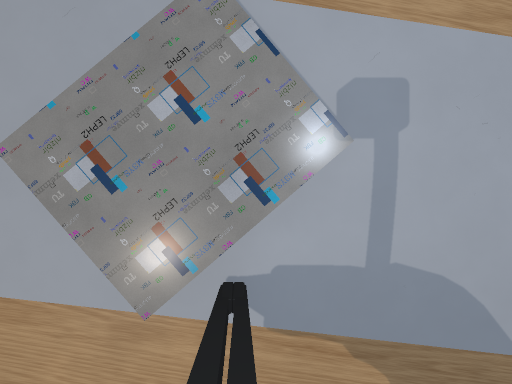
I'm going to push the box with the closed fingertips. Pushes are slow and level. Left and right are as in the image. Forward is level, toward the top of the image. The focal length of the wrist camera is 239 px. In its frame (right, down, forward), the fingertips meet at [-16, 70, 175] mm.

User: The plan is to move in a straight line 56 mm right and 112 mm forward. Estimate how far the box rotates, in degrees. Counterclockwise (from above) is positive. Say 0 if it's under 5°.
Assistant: 13

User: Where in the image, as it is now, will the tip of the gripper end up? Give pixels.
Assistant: [310, 135]

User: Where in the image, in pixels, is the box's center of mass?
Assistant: [182, 147]
